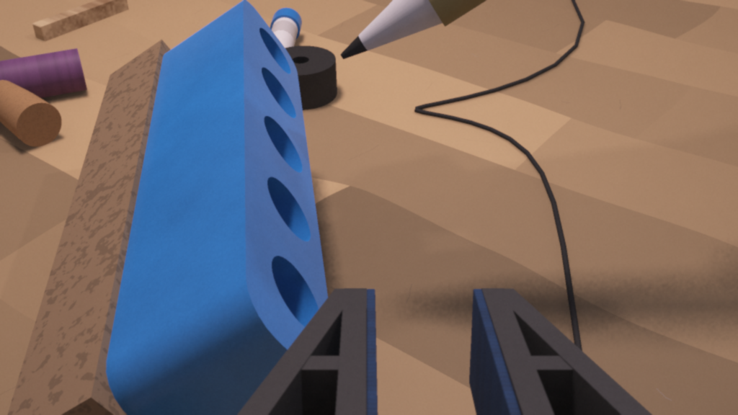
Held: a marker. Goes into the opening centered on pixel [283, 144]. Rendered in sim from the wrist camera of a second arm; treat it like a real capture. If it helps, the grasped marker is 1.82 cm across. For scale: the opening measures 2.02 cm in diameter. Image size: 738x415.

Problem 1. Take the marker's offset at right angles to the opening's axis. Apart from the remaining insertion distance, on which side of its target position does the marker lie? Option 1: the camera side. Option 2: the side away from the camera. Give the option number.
2
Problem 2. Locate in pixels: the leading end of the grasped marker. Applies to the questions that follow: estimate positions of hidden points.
[342, 56]
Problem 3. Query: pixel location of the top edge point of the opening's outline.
[265, 116]
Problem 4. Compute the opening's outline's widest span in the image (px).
66
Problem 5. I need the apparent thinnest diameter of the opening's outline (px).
17
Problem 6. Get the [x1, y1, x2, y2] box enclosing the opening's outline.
[264, 115, 302, 172]
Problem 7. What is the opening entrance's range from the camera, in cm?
25.3 cm
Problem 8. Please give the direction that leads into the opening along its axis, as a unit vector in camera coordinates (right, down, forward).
[-0.84, 0.50, 0.21]
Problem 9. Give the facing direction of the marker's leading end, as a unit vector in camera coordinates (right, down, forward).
[-0.84, 0.50, 0.21]
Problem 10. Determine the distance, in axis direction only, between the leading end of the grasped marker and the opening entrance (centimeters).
2.84
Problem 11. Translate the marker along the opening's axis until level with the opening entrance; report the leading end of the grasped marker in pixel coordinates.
[266, 105]
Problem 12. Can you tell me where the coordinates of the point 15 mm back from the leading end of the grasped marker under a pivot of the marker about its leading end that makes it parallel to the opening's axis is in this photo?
[383, 30]
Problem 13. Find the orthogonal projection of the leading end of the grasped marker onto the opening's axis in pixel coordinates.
[361, 95]
